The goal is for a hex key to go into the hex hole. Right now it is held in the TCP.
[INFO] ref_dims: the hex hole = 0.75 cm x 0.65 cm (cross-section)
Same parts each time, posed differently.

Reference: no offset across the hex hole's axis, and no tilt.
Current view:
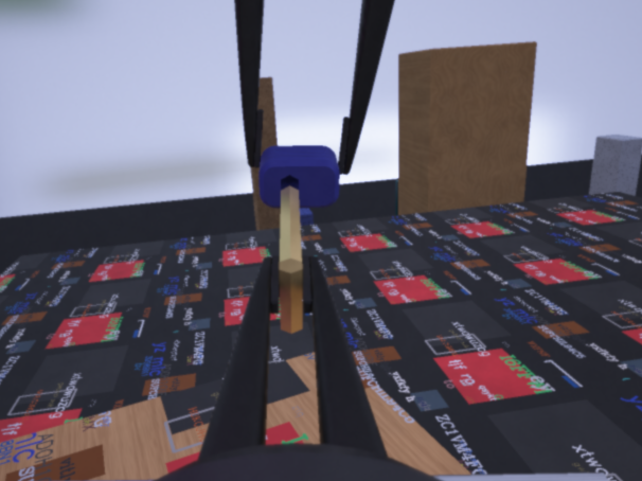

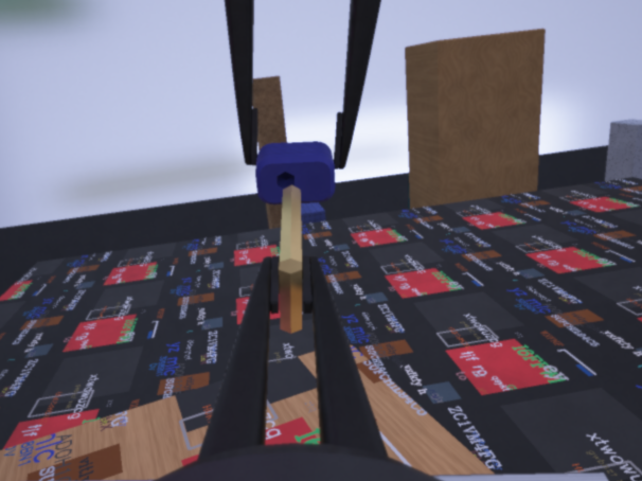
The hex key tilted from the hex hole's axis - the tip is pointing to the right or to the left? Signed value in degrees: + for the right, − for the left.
+1
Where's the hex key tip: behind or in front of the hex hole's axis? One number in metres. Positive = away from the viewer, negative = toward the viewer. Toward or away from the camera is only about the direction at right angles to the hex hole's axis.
-0.0006
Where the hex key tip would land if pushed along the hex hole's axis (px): (291, 179)

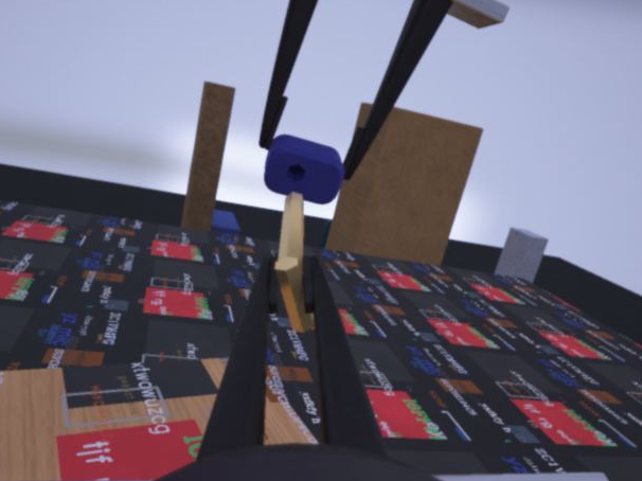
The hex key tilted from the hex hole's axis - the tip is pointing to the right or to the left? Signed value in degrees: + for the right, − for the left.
+3
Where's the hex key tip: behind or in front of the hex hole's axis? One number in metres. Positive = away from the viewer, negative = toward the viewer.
+0.0038
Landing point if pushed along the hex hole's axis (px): (293, 182)
